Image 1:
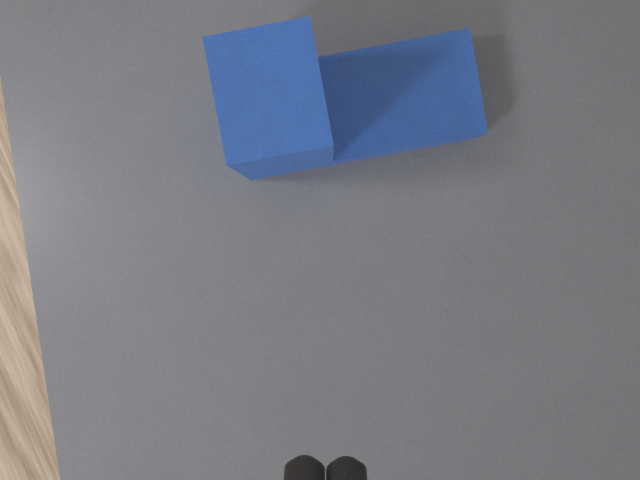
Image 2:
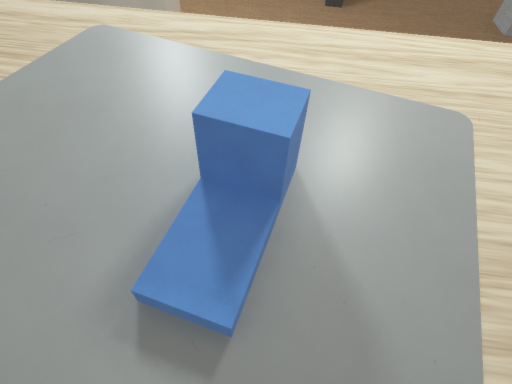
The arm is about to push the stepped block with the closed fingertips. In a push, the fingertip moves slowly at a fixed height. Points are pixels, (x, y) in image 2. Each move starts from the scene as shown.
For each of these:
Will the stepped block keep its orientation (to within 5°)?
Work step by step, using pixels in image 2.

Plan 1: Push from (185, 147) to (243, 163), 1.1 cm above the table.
Center of mass: (242, 171)
Looking along the push, its line passes 1.9 cm left of the center of mass.
Pushing on the left turns it clockwise.
Answer: No.

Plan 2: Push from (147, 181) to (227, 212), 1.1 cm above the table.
Center of mass: (242, 171)
Looking along the push, its line passes 2.2 cm right of the center of mass.
Pushing on the right turns it counterclockwise.
Answer: No.

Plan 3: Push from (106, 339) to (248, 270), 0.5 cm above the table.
Center of mass: (242, 171)
Looking along the push, its line passes 5.0 cm right of the center of mass.
Pushing on the right turns it counterclockwise.
Answer: No.
